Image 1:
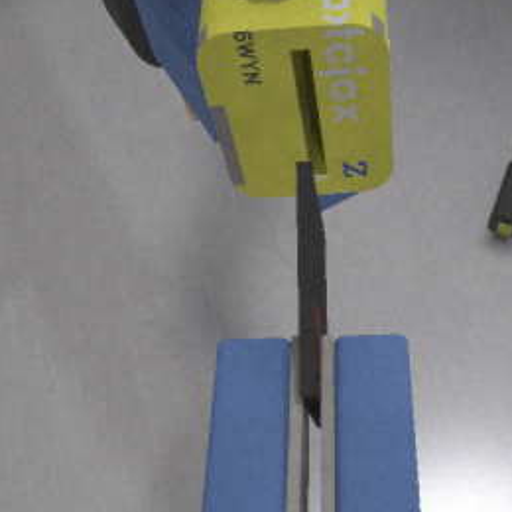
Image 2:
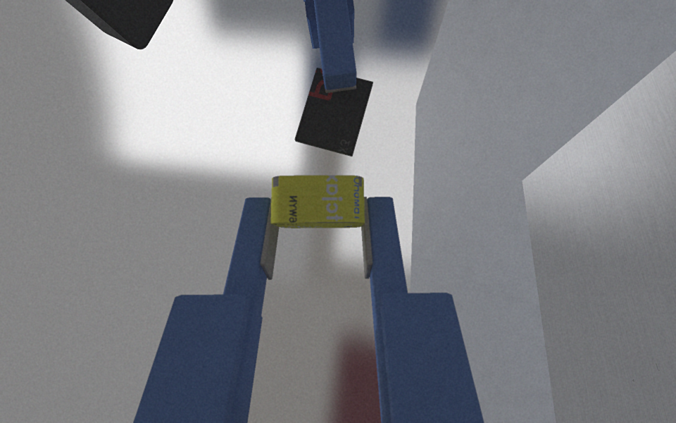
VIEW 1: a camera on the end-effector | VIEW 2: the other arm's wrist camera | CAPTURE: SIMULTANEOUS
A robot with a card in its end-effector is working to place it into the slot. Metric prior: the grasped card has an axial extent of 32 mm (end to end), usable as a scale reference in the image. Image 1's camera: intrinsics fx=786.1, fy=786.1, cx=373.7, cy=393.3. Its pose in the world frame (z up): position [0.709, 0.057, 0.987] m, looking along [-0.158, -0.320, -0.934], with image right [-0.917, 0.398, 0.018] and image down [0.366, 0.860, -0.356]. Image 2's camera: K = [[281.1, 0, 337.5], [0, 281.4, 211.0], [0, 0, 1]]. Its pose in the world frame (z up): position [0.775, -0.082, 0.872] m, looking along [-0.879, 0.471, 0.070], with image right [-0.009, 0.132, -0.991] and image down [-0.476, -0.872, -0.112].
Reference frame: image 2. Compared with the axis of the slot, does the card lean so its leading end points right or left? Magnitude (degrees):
Left, 16.0°

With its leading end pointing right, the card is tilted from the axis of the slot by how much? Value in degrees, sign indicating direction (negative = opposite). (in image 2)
-16.0

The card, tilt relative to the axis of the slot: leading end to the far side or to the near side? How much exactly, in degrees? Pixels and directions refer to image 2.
Far side, 2.0°

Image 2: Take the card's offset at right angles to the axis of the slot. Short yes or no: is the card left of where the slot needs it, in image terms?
No

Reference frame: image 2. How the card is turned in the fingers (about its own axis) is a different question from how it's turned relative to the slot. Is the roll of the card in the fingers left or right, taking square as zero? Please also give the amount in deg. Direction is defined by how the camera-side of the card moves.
Right, 1.4°

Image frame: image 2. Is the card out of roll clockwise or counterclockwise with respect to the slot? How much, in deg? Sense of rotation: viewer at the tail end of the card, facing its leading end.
Clockwise, 1.3°
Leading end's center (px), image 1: [312, 201]
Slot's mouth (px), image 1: [310, 118]
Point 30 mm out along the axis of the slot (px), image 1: [311, 275]
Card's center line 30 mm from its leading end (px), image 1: [316, 400]
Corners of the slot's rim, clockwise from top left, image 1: [289, 50], [309, 49], [327, 174], [310, 175]
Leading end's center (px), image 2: [323, 148]
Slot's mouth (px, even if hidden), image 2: [318, 185]
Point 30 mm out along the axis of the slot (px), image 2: [318, 112]
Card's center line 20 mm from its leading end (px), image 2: [337, 102]
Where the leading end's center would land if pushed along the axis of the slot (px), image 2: [323, 185]
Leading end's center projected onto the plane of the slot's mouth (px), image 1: [311, 128]
